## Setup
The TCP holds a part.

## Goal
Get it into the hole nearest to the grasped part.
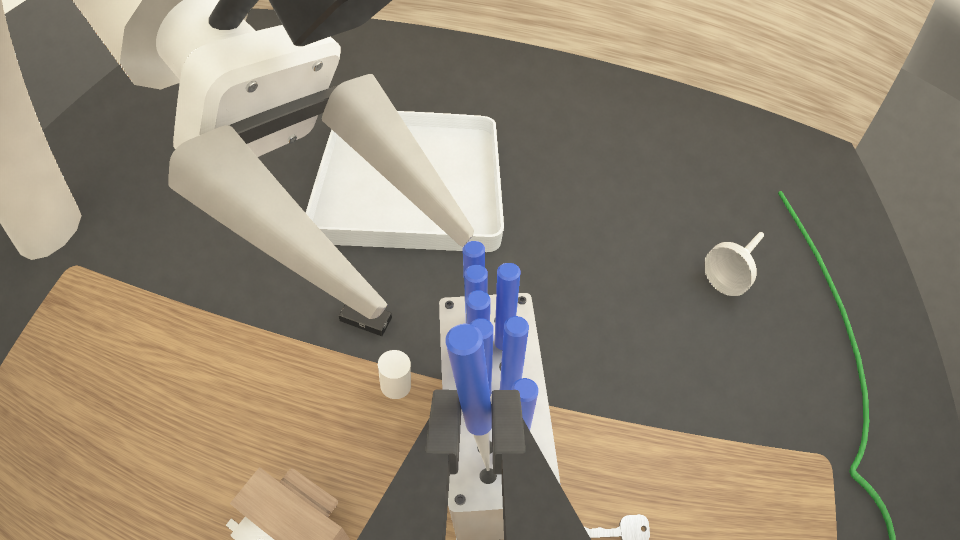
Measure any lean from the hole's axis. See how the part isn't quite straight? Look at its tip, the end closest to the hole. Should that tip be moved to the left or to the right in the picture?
Left

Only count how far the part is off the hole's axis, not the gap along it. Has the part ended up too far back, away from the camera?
Yes

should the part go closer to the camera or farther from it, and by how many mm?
closer to the camera, 3.0 mm
